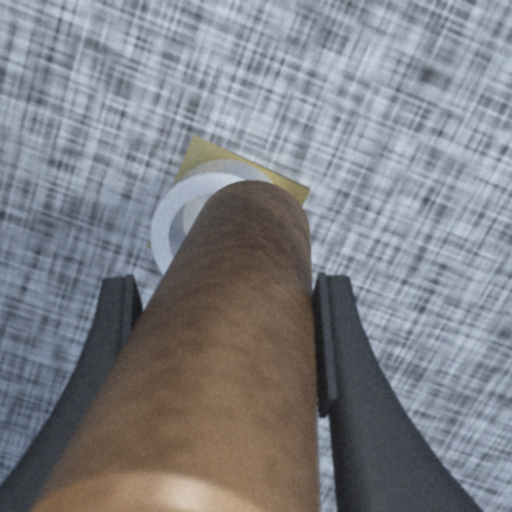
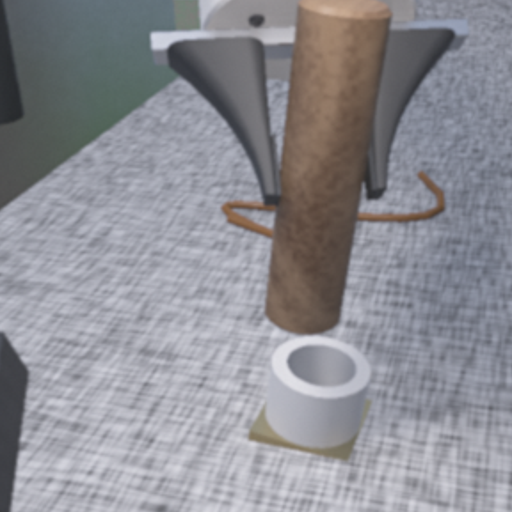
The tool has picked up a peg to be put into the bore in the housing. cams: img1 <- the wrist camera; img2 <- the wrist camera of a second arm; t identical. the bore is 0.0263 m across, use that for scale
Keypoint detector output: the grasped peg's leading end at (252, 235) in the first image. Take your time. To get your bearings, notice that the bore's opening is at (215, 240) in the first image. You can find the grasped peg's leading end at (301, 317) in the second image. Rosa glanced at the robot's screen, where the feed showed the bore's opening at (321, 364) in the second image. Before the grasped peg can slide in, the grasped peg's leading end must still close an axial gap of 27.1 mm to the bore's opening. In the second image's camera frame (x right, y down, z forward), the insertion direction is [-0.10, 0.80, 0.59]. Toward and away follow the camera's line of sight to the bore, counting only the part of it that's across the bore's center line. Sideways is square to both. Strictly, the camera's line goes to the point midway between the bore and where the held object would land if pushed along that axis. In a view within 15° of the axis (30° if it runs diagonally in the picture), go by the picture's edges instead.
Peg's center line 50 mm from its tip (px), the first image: (228, 332)
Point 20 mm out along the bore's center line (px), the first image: (205, 262)
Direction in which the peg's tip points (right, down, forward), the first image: [0.12, -0.38, 0.92]
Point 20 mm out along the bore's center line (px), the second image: (329, 320)
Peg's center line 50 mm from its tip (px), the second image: (321, 178)
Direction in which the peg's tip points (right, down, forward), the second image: [-0.10, 0.83, 0.55]
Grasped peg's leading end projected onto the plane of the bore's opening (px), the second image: (292, 379)
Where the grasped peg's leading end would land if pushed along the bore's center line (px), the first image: (259, 209)
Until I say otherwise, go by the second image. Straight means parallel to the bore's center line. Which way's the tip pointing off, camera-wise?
Toward the camera.
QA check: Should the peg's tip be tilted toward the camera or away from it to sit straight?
The tip should be tilted 2° away from the camera.
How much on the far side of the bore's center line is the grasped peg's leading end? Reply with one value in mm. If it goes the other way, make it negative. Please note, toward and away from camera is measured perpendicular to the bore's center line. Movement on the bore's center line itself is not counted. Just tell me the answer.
-12
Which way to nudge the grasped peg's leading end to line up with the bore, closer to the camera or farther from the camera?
Farther
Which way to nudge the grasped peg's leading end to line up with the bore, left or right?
Right
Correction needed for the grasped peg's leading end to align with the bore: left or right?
Right
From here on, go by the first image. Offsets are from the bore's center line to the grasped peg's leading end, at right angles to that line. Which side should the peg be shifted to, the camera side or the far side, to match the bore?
The far side, 13 mm.
